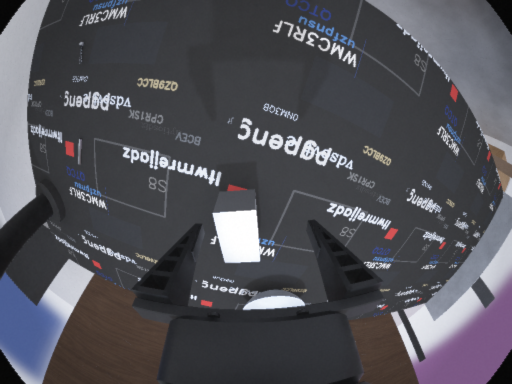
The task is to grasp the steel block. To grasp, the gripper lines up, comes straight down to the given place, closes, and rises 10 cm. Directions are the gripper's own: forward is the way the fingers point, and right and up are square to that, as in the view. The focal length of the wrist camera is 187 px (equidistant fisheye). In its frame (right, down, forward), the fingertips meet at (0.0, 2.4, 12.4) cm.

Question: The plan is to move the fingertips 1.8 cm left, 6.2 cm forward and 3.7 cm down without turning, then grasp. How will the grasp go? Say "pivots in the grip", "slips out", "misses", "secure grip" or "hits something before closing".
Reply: secure grip

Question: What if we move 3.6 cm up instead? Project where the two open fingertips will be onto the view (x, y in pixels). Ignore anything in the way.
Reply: (194, 180) and (313, 177)

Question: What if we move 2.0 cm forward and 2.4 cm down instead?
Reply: (213, 236) and (297, 233)

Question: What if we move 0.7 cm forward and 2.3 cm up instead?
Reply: (200, 193) and (308, 190)

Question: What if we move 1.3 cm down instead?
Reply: (207, 242) and (304, 239)

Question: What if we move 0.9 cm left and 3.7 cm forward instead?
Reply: (202, 201) and (285, 199)

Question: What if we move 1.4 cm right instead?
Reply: (223, 228) and (325, 224)

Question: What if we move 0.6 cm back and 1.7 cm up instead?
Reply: (197, 213) and (312, 209)
